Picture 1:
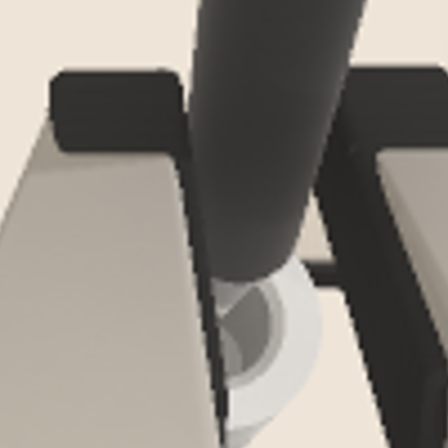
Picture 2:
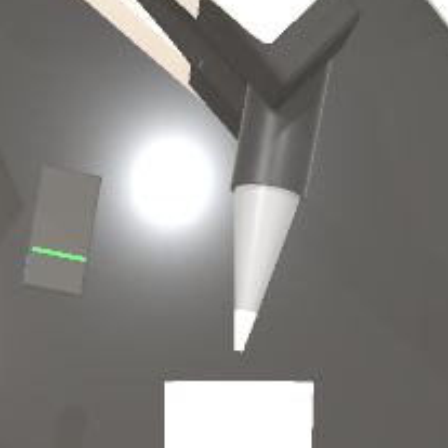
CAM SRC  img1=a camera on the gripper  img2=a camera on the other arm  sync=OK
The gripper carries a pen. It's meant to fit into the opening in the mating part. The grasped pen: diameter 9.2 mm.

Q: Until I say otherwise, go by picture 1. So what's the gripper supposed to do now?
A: Swing the pen's rear end 10° down in the image, pivoting on its leading end. Then guide it straight in.
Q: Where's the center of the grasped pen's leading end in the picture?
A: x=220, y=311
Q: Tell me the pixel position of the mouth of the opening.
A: x=215, y=319
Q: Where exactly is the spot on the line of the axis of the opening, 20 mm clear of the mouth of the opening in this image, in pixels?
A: x=235, y=274
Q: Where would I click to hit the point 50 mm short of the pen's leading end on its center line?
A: x=277, y=17
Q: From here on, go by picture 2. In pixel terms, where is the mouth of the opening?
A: x=238, y=382
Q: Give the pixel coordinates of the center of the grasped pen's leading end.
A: x=238, y=350
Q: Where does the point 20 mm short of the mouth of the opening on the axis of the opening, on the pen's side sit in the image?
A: x=240, y=218
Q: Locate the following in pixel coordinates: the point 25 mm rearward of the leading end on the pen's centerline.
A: x=276, y=144
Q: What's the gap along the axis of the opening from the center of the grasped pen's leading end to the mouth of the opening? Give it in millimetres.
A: 3.9 mm
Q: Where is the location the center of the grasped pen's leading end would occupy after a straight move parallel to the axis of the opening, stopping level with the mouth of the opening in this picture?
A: x=238, y=382
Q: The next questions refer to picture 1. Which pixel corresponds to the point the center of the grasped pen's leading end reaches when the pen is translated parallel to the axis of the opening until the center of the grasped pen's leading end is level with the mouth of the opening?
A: x=216, y=319
